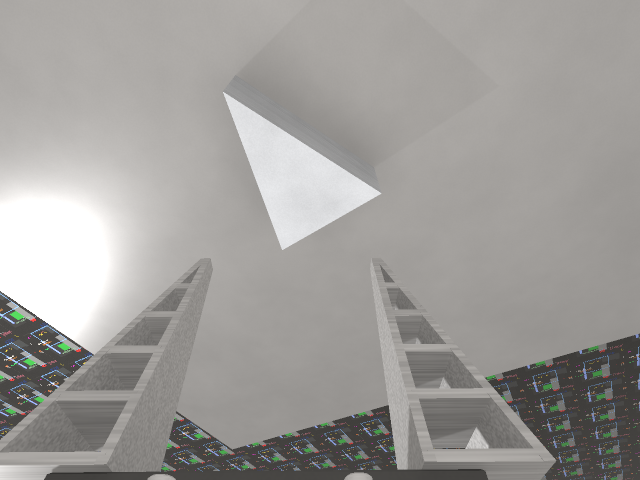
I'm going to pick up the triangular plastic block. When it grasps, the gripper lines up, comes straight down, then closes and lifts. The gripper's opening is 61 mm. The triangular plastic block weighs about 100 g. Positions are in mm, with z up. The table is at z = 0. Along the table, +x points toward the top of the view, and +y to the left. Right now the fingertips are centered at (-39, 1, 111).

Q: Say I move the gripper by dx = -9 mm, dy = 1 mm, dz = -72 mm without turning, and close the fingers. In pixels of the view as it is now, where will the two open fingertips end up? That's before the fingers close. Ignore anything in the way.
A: (242, 193) and (352, 193)

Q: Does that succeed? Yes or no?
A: No

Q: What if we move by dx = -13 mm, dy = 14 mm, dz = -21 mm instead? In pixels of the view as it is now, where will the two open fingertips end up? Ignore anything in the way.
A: (196, 255) and (332, 254)

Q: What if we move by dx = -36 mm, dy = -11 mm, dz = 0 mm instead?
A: (251, 326) and (389, 325)
